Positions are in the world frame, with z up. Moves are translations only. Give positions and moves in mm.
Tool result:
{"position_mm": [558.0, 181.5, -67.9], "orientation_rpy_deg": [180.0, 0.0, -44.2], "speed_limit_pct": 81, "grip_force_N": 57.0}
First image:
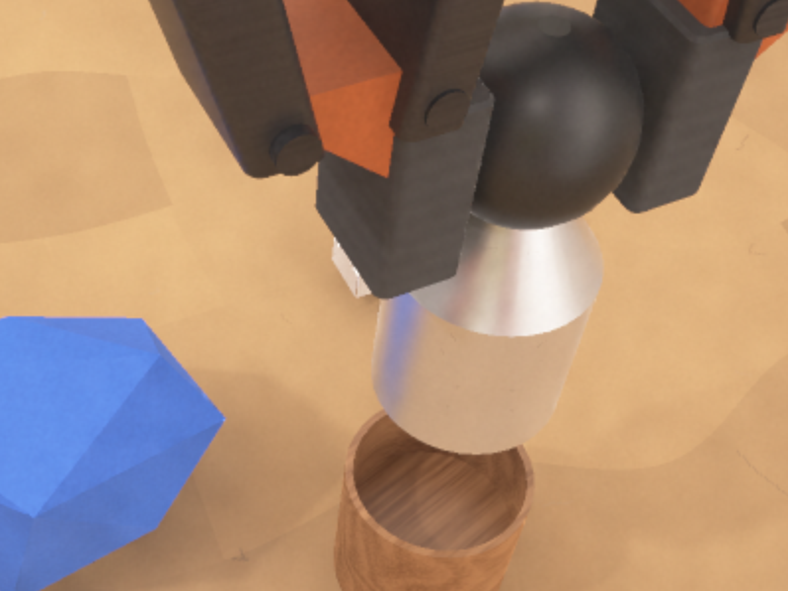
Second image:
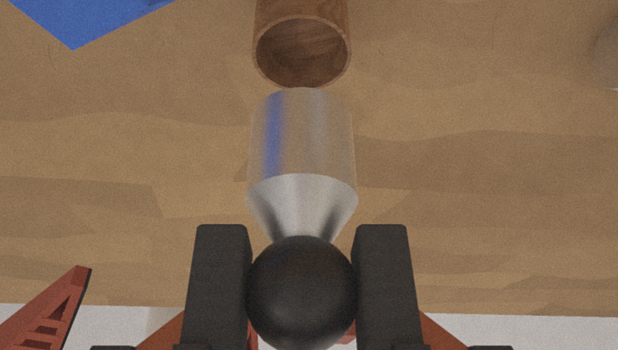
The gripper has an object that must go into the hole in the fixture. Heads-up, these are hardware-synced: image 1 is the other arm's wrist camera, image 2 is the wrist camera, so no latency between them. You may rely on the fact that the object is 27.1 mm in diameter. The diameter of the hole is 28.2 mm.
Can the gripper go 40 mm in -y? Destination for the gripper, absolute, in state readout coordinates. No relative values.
[558.0, 141.5, -67.9]
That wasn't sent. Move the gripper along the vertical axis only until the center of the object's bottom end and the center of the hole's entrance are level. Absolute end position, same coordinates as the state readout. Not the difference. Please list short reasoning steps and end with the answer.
Now at [558.0, 181.5, -67.9]
Move by [0.0, 0.0, -25.4]
x: 558.0 + 0.0 = 558.0
y: 181.5 + 0.0 = 181.5
z: -67.9 - 25.4 = -93.3
So: [558.0, 181.5, -93.3]
